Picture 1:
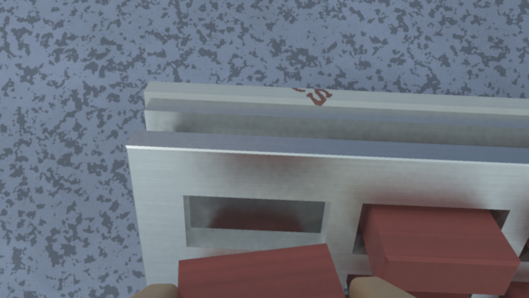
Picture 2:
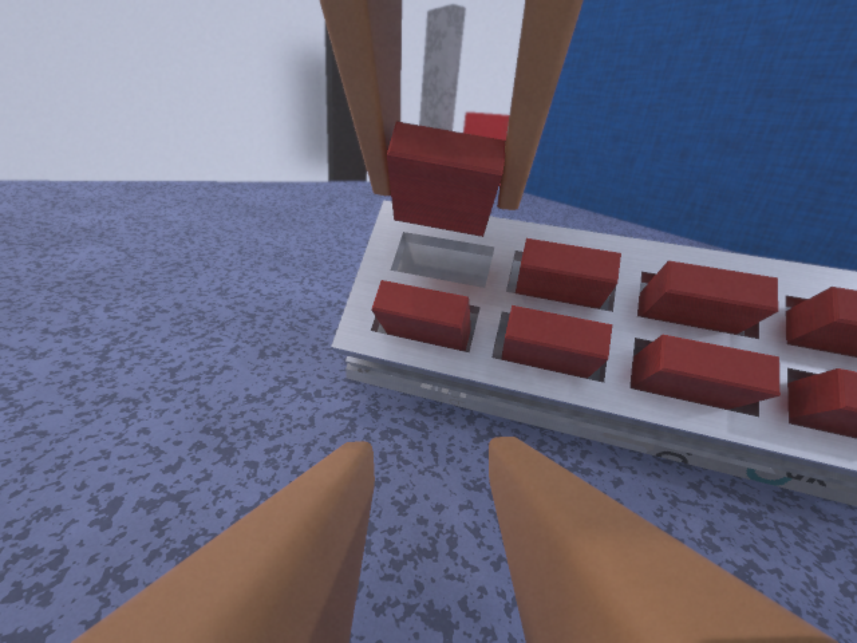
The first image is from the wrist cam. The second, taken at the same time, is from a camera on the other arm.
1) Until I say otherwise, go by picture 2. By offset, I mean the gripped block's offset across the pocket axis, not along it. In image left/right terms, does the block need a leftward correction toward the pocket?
Yes

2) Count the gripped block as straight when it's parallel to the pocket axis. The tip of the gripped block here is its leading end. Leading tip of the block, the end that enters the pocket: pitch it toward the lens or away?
Toward the lens

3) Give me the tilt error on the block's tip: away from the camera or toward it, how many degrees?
Away from the camera, 5°

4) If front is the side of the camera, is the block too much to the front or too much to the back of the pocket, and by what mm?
Too much to the back, 5.1 mm.

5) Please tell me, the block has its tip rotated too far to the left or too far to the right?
Too far to the left.

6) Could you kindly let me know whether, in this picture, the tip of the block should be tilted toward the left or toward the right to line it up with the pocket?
The tip should be tilted toward the right.

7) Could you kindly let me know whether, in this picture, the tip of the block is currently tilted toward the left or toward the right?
The tip is tilted toward the left.

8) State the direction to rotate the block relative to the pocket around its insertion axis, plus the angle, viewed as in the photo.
clockwise, 4°
